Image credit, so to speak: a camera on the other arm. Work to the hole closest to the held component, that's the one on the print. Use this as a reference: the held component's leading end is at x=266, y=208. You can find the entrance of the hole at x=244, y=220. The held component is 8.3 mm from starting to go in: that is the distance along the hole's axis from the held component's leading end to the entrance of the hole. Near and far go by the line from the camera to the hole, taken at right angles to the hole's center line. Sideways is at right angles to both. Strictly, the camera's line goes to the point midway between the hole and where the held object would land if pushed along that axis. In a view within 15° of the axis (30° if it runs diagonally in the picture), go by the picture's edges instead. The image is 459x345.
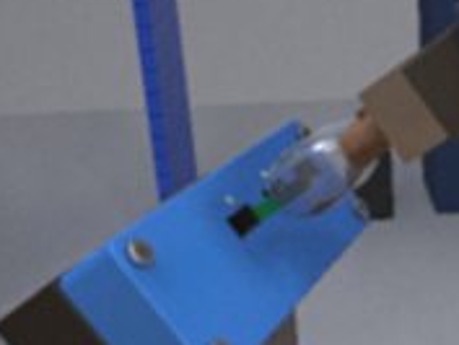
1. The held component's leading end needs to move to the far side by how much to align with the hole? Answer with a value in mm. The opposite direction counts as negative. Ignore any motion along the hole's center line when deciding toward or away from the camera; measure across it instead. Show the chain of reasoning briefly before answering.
Tip at x=266, y=208, hole at x=244, y=220
Gap along the axis ≈ 8.3 mm
Pushed straight in, it lands at x=242, y=225
Its miss has a component of 4.9 px to the near side
Scale that way ≈ 2.26 px/mm
Offset = 4.9 / 2.26 = 2.2 mm
=> 2.2
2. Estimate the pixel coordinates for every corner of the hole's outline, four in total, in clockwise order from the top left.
x=227, y=220, x=248, y=204, x=260, y=220, x=240, y=237
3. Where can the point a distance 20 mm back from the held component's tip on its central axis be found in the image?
x=327, y=166
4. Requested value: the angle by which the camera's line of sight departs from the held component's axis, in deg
56
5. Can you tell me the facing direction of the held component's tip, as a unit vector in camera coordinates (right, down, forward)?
[-0.77, 0.44, 0.46]
